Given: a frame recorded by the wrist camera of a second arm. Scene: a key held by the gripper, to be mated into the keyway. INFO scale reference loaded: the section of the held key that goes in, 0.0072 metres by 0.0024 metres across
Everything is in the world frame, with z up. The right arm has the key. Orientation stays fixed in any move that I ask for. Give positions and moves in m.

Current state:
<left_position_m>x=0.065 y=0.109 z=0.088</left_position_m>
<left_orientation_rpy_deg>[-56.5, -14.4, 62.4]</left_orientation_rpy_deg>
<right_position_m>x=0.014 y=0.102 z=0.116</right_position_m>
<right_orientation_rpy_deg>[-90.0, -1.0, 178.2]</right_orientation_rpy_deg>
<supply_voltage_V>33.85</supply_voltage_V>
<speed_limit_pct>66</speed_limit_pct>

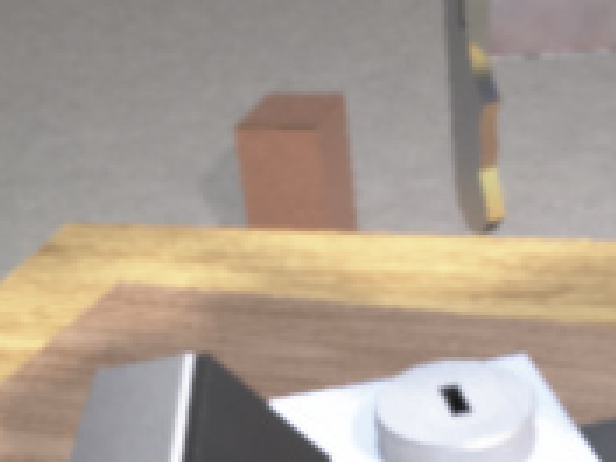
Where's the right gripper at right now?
x=0.014 y=0.102 z=0.116

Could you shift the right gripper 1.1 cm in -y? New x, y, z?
x=0.014 y=0.091 z=0.116
